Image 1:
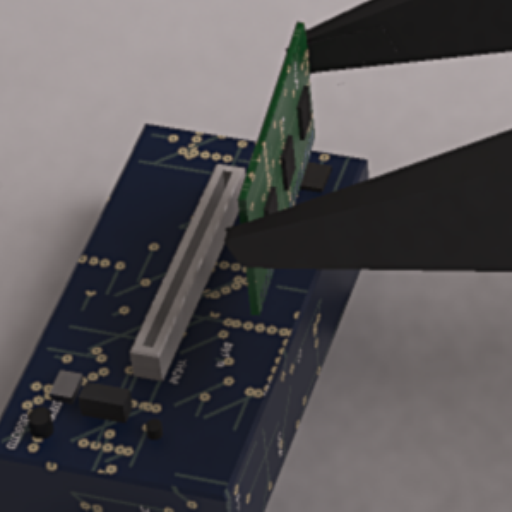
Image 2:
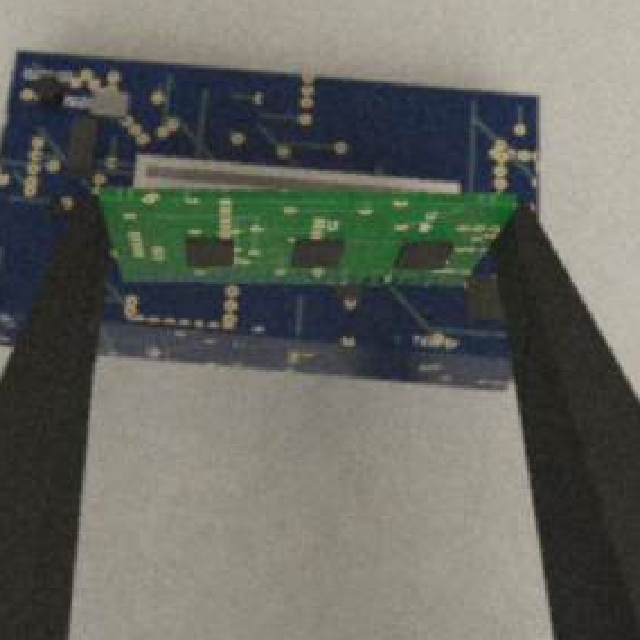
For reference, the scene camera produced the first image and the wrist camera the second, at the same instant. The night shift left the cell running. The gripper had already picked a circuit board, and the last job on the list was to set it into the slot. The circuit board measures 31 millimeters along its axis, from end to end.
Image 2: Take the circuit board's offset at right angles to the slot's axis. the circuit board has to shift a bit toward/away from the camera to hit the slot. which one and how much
away, 20.7 mm
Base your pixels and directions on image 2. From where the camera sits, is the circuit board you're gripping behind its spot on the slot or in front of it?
In front
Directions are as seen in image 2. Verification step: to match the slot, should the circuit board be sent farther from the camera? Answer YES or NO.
YES
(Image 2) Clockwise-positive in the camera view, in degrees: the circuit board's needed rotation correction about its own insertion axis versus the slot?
5°
